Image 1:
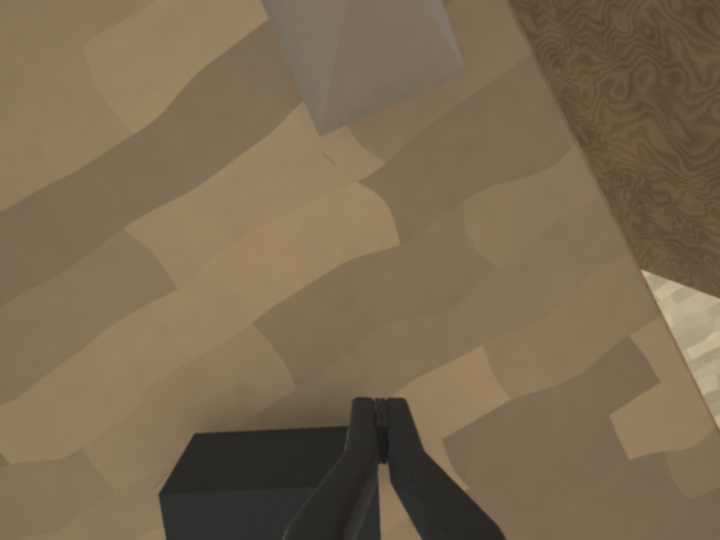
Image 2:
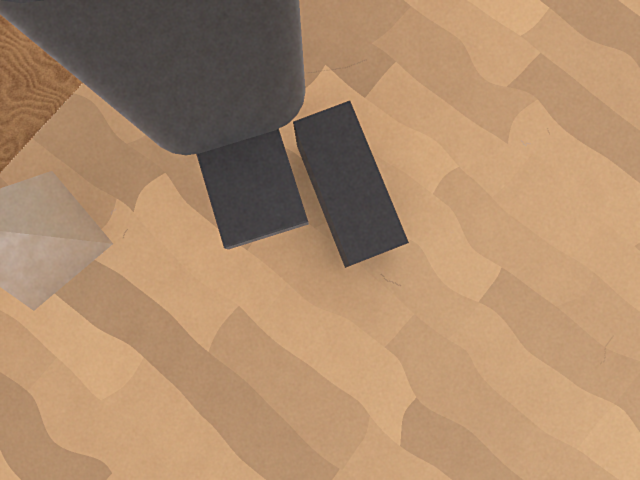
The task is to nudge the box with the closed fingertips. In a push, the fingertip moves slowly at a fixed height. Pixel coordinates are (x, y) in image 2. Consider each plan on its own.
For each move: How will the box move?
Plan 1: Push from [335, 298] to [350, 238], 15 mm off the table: It slides, and turns counterclockwise by about 20° (seen from above).
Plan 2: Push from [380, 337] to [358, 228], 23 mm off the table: It slides along with almost no turn.
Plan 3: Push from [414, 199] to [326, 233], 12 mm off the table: It slides, and turns clockwise by about 50° (seen from above).
